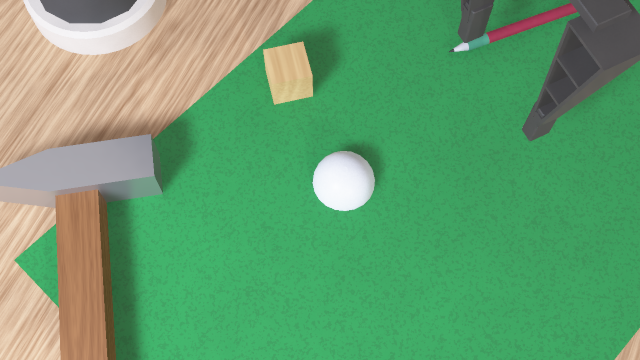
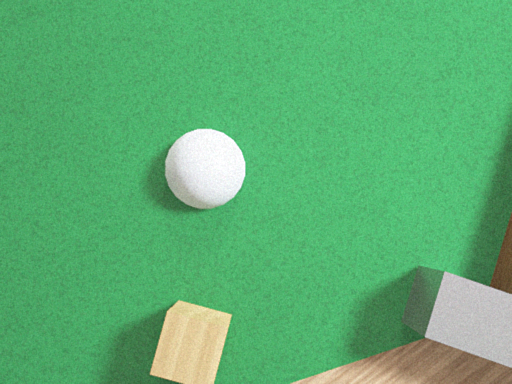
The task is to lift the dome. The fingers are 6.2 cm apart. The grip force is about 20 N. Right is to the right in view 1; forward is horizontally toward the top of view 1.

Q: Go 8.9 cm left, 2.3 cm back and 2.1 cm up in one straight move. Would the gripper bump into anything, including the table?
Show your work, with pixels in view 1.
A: Path of the gripper's tip: (501, 80) to (349, 98)
Height above the table: 3.8 cm to 5.9 cm
Nothing is in the way.
Answer: No
